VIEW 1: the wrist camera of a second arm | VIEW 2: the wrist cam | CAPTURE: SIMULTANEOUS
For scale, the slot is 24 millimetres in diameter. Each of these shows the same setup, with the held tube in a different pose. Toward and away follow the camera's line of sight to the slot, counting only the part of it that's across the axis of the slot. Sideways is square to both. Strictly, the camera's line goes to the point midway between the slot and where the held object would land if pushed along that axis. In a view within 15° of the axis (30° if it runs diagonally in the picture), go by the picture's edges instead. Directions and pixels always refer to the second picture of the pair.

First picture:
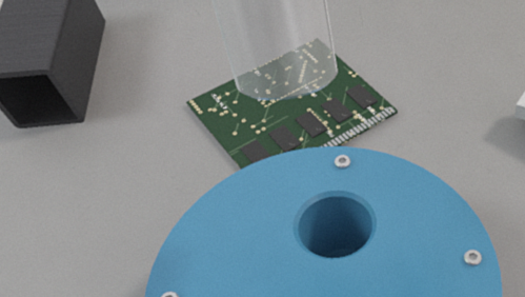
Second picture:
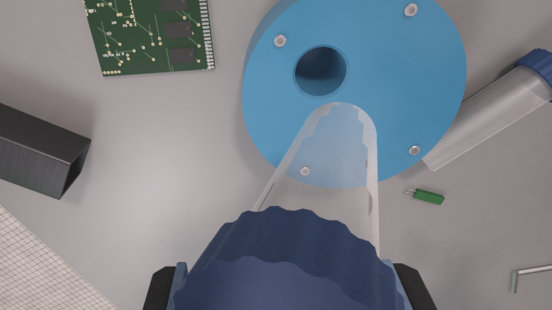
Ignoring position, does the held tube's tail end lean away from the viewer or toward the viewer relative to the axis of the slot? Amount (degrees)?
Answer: Toward, 16°

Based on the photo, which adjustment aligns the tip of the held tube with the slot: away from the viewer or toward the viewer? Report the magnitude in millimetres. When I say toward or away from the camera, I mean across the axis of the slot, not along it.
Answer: Toward, 0.6 mm
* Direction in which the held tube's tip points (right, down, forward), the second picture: [0.33, -0.31, 0.89]

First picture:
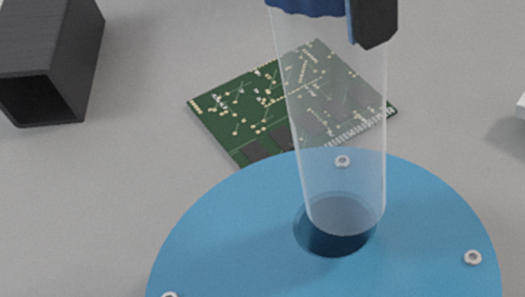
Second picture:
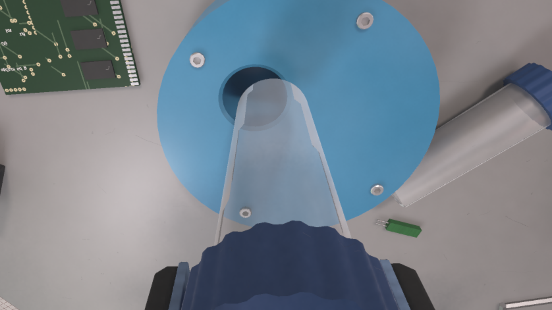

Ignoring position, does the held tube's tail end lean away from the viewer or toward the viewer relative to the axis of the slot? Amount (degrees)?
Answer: Toward, 3°

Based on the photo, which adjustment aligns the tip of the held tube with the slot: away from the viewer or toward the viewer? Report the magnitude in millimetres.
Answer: Away, 1.6 mm
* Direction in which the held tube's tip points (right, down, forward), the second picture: [0.04, -0.44, 0.90]

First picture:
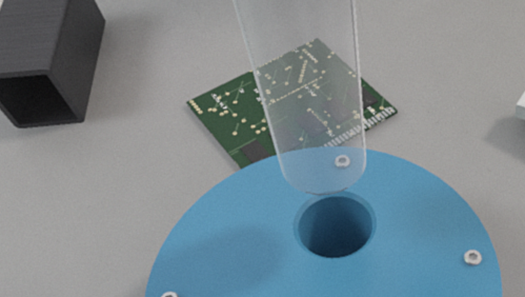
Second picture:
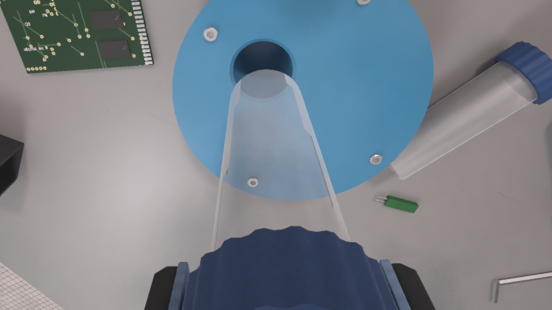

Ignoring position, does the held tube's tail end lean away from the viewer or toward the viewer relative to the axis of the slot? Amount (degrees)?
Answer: 0°

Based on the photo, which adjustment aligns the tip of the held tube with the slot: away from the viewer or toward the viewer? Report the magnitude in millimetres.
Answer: 0.0 mm
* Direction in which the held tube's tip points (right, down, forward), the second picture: [0.01, -0.48, 0.88]
